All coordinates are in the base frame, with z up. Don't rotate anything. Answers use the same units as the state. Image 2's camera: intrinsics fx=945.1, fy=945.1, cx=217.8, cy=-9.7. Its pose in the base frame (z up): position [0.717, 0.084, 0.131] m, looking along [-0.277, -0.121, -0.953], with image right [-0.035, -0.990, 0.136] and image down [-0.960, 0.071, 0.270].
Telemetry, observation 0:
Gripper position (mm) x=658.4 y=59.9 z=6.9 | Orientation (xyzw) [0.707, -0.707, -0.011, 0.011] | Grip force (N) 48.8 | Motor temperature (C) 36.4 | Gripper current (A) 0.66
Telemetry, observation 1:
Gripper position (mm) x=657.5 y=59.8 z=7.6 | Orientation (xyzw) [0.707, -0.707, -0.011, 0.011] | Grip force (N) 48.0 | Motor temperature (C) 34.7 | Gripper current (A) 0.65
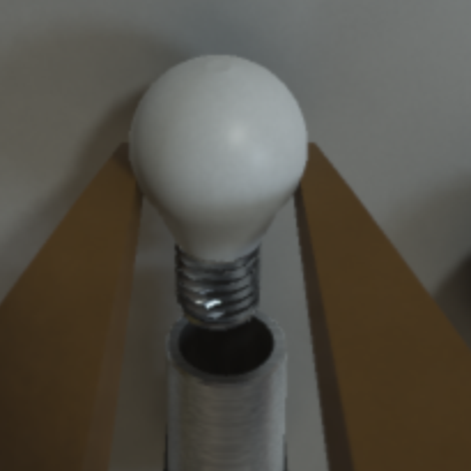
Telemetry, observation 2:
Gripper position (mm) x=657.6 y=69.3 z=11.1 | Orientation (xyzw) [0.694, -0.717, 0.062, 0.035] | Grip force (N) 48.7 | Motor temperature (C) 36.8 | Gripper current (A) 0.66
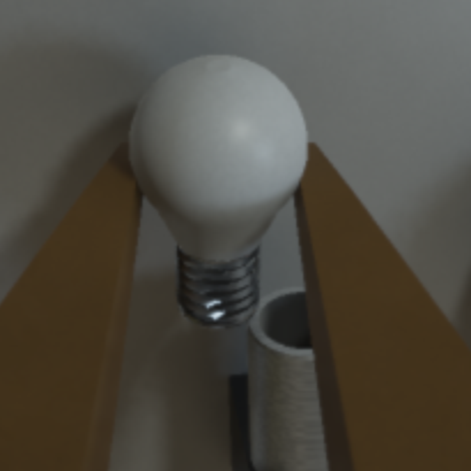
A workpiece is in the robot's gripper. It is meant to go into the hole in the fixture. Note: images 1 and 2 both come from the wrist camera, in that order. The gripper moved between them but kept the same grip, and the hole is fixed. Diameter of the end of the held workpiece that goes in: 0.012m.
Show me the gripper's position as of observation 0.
x=658.4 y=59.9 z=6.9
